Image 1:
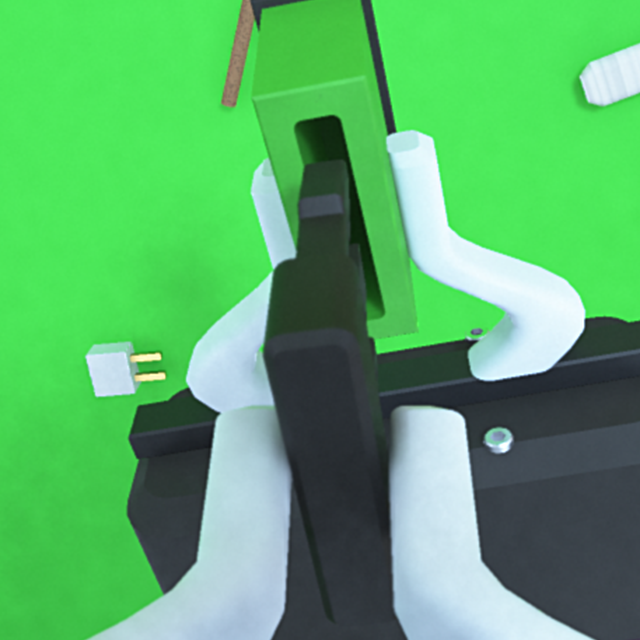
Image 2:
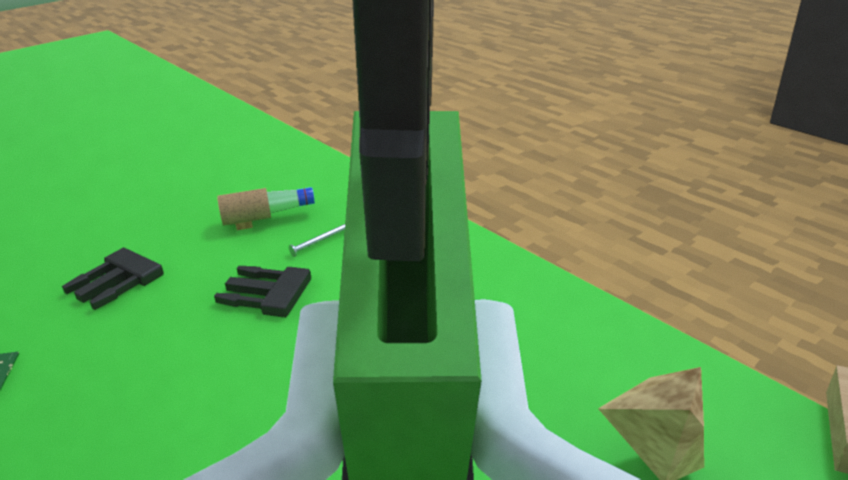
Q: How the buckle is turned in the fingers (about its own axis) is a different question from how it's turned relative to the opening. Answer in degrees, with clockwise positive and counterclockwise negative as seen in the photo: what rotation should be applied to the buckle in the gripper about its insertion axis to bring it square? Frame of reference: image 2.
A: +9°

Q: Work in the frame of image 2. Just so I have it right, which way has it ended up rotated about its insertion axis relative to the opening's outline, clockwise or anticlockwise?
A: Clockwise

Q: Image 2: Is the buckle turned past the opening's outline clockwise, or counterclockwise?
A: clockwise

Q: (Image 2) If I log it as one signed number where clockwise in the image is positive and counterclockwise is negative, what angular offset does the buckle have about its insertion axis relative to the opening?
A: 3°

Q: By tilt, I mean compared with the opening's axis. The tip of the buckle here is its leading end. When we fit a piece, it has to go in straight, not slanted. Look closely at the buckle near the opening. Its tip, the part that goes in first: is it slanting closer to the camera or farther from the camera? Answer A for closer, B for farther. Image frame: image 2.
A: A

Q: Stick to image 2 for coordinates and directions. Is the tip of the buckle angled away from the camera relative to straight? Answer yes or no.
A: no
